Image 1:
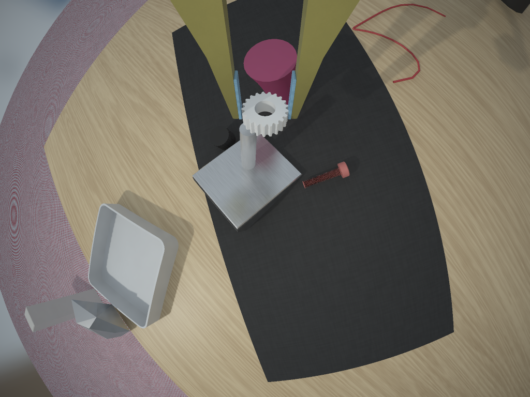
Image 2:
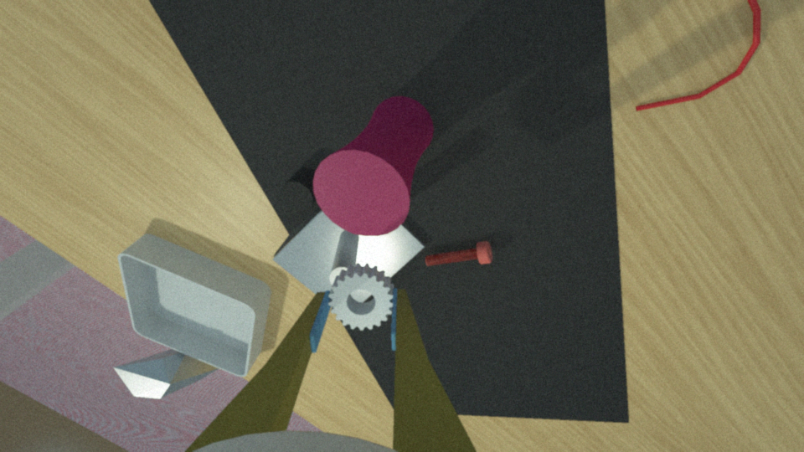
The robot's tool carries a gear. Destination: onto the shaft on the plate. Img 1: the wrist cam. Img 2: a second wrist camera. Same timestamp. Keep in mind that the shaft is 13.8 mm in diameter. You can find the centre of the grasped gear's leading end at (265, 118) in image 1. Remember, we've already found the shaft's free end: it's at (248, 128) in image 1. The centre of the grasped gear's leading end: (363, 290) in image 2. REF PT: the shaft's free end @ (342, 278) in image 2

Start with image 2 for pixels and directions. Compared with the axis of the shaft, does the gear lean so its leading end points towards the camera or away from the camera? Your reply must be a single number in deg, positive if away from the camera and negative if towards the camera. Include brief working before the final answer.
Leading end at (363, 290)
10 mm back along its center line: (361, 300)
If it were straight, that would be at (362, 300)
The difference has a component of 0.0 px towards the camera
At about 1.74 px/mm, that's 0.0 / 1.74 = 0.0 mm
Its back end leans asin(0.0 / 10) = 0° that way
So: 0
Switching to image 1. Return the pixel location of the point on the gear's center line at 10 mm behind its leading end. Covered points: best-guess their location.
(265, 110)
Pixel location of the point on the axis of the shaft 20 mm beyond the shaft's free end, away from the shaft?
(248, 112)
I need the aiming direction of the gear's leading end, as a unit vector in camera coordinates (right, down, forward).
[0.00, 0.33, 0.94]
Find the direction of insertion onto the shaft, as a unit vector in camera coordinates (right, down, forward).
[-0.06, 0.32, 0.95]
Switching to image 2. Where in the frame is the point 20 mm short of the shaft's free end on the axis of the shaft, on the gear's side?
(338, 296)
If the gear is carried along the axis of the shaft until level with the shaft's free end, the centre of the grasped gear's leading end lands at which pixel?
(364, 277)
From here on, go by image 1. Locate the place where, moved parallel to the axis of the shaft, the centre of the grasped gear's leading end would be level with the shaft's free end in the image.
(264, 129)
